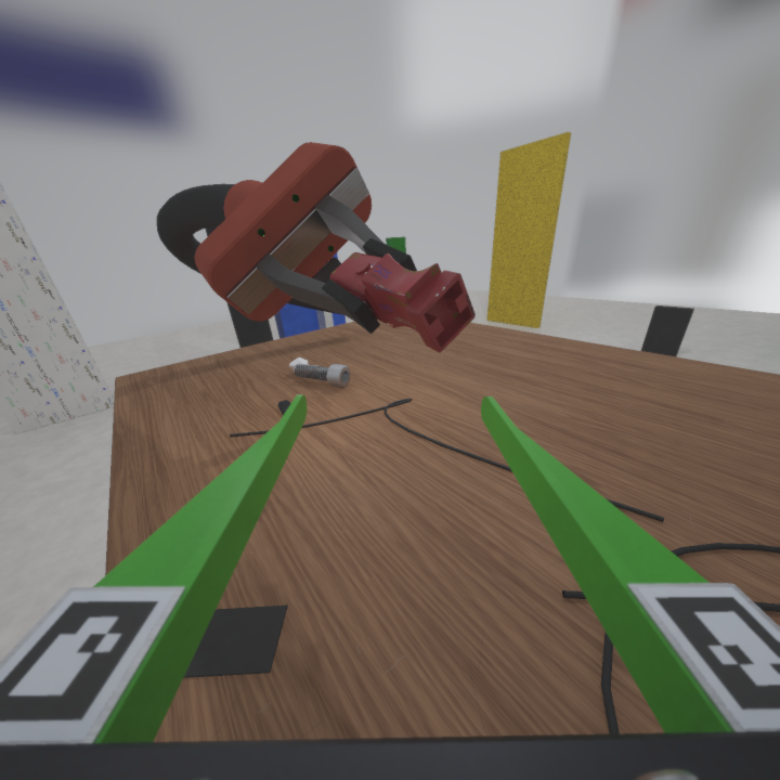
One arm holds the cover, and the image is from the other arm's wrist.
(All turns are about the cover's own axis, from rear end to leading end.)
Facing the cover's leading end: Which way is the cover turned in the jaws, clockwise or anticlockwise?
Clockwise

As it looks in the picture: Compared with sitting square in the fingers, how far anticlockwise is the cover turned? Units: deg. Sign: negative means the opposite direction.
-3
